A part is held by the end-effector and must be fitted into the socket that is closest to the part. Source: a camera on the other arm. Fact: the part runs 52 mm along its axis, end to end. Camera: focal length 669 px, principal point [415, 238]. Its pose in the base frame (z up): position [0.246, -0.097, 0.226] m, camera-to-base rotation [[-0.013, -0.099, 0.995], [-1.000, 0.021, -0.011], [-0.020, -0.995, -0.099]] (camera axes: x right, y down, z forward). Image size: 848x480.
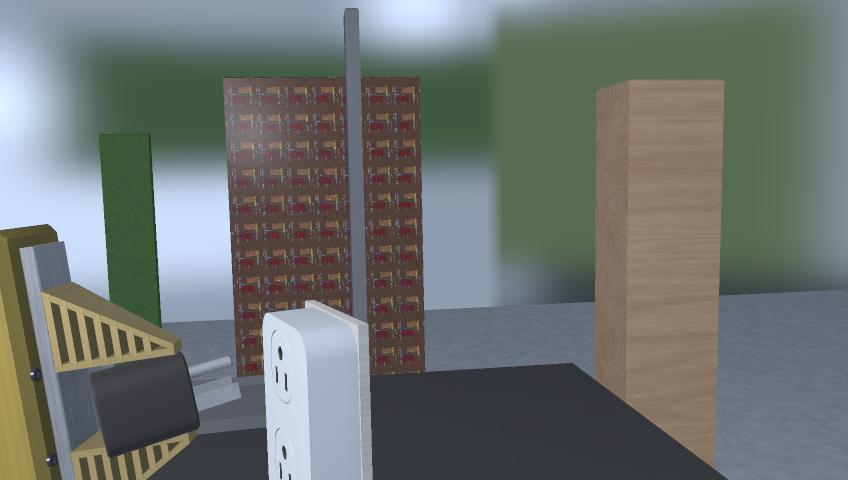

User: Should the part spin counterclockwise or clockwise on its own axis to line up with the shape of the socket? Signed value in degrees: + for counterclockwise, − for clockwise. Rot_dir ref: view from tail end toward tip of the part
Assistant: -3
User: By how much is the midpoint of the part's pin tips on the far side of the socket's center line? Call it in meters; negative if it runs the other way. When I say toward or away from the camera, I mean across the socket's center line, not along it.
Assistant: -0.0001
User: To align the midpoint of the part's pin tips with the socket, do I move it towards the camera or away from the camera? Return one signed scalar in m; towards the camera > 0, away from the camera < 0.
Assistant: -0.0001
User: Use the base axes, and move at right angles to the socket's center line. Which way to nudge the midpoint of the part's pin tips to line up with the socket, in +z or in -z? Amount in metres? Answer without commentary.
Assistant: 0.0000 m
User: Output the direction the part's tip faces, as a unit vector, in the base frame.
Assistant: [0.46, -0.87, 0.14]
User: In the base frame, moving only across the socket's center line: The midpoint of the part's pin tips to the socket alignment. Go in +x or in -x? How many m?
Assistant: +x, 0.0001 m
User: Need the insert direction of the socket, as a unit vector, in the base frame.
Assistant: [0.47, -0.88, 0.00]
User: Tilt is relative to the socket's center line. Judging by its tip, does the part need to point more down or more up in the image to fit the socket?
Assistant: down
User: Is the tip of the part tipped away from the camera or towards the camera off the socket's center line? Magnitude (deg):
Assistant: towards, 3 degrees
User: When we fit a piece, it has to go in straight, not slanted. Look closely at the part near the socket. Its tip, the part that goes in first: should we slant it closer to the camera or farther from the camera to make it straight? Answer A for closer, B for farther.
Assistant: B
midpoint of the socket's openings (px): [280, 366]
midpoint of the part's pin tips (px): [234, 374]
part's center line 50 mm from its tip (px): [104, 413]
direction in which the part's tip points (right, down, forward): [0.86, -0.21, 0.46]
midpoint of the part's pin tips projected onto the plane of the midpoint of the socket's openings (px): [280, 366]
